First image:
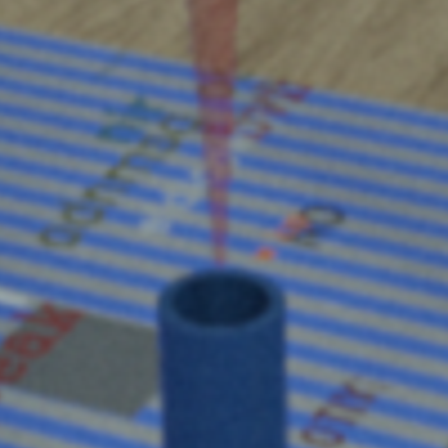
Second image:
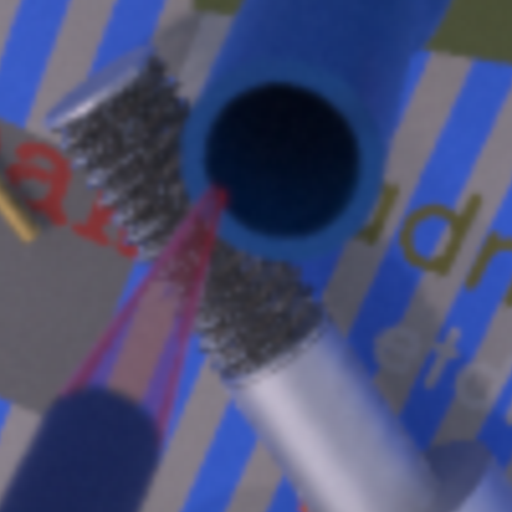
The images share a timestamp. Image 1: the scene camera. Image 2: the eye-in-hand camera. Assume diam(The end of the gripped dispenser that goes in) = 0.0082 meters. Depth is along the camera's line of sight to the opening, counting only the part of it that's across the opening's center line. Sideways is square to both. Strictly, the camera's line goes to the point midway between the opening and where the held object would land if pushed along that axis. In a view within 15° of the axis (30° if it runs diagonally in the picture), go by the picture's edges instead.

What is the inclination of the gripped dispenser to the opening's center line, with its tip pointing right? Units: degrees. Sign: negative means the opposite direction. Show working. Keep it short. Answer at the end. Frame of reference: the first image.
Tip at (220,263)
30 mm back along its center line: (214,69)
If it were straight, that would be at (214,67)
The difference has a component of 0.1 px left
At about 7.58 px/mm, that's 0.1 / 7.58 = 0.0 mm
Its rear end leans asin(0.0 / 30) = 0° that way
So: 0
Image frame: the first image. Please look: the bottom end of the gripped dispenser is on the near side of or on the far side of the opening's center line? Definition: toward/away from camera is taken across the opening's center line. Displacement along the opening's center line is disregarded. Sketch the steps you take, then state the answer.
The first image: tip at (220,263), opening at (221,301)
The second image: tip at (214,196), opening at (282,162)
Let g be the gap along the axis, d the offset away from the first image's camera, and s the offset to the right in the first image
s ≈ 0.0 mm
In the first image it looks 5.2 mm out along the axis: 0.86 g + 0.52 d = 5.2
In the second image it looks -4.5 mm across the axis (right is positive): 0.92 d + 0.4 s = -4.5
Solving: g = 9.0 mm, d = -4.9 mm
So: Near side
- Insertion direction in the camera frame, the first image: [0.05, 0.89, 0.45]
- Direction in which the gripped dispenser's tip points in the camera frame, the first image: [0.05, 0.88, 0.47]
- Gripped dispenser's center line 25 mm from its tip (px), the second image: (166,299)
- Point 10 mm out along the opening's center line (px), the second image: (269,198)
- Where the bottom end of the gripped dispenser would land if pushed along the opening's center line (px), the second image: (227,164)
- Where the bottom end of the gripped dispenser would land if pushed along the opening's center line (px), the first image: (221,319)
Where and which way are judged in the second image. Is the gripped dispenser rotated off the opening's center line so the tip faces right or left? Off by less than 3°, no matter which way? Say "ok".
ok
